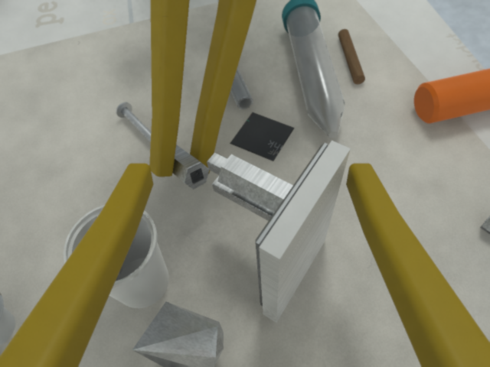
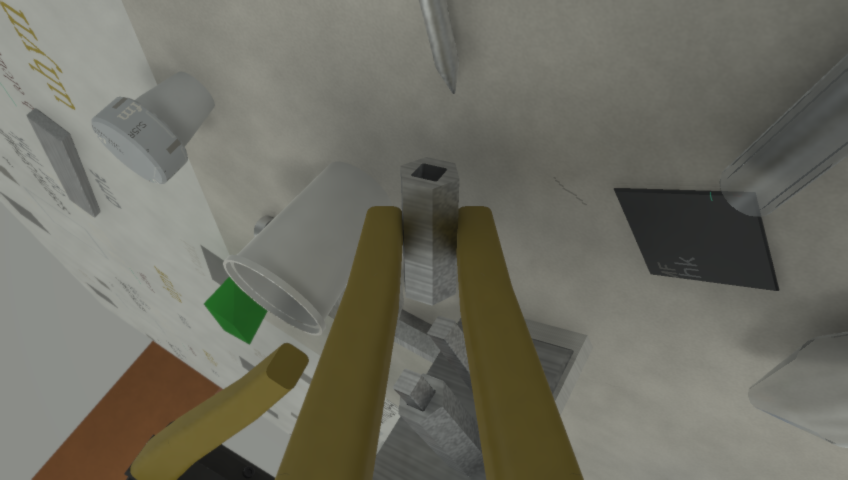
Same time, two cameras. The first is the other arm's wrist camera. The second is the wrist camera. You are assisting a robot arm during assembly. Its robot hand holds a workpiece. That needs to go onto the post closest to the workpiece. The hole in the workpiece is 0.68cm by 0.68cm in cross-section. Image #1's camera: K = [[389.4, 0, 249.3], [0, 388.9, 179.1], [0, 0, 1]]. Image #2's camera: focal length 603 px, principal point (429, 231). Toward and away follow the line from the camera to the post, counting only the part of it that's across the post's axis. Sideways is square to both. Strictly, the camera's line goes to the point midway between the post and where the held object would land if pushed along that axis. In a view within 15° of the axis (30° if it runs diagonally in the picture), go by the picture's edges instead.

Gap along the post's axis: 13 mm
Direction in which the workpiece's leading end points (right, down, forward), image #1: [0.59, 0.39, -0.71]
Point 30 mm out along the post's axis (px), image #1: (168, 157)
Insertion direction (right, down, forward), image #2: [0.42, 0.66, 0.62]
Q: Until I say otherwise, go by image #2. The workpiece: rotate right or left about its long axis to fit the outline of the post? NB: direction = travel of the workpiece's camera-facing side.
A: Left
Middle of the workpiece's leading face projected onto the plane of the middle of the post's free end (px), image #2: (448, 315)
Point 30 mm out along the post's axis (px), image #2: (391, 258)
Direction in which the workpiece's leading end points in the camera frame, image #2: [0.00, 0.82, 0.58]
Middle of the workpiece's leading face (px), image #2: (429, 287)
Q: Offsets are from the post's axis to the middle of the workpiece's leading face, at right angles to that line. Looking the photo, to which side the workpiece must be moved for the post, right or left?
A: Left
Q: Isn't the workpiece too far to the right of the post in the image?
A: Yes
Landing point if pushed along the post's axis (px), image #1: (217, 187)
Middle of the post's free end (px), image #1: (216, 182)
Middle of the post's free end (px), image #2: (441, 327)
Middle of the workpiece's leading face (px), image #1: (197, 176)
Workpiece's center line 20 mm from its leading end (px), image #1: (178, 161)
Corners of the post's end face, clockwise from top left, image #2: (438, 315), (455, 320), (444, 339), (426, 333)
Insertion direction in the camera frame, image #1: [0.84, 0.44, -0.33]
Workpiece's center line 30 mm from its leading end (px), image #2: (429, 191)
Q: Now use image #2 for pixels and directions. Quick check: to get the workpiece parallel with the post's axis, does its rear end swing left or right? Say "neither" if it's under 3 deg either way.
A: Left
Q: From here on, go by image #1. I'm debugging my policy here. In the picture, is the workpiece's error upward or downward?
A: Downward
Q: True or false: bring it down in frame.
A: False
